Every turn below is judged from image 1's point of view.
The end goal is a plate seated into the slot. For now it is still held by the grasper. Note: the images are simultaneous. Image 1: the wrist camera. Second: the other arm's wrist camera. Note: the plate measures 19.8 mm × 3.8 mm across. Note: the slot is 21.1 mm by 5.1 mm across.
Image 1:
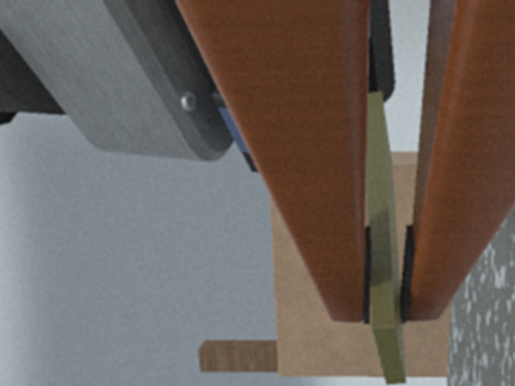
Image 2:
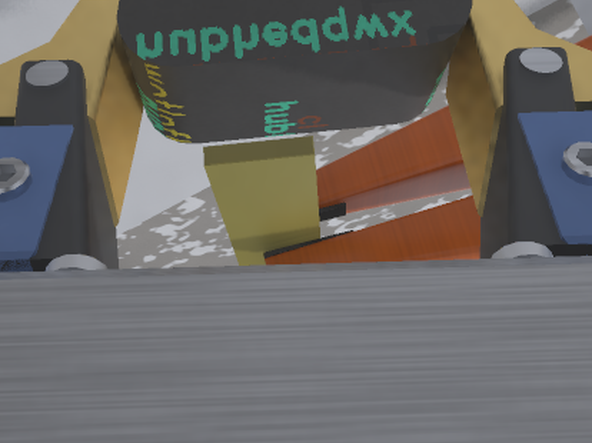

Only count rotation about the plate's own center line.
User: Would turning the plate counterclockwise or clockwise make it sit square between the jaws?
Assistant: clockwise

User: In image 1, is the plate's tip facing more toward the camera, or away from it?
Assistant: away
